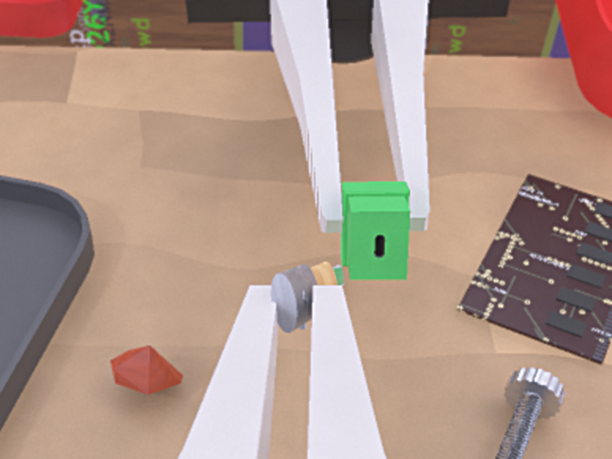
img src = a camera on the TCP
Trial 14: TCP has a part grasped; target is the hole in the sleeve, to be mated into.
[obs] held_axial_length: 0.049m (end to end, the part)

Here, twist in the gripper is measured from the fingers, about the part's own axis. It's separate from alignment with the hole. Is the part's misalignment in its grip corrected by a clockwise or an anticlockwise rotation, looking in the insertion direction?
Clockwise

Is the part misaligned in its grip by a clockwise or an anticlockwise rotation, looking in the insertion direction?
Anticlockwise

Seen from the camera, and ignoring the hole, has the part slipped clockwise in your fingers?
No

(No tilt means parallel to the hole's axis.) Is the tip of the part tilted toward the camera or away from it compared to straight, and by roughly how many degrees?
Away from the camera, 18°

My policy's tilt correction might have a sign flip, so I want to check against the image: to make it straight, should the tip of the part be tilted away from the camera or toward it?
The tip should be tilted toward the camera.

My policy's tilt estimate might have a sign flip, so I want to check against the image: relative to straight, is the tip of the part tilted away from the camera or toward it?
The tip is tilted away from the camera.

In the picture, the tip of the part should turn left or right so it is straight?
left

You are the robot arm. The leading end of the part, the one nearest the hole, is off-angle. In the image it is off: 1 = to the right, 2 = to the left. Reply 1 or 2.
1

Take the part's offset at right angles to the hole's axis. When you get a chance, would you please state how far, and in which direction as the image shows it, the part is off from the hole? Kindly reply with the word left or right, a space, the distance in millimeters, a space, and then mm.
left 11 mm

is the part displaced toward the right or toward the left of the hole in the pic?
toward the left

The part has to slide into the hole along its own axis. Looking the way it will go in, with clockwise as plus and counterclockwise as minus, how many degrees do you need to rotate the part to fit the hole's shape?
+11°

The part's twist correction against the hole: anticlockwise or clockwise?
The twist correction is clockwise.
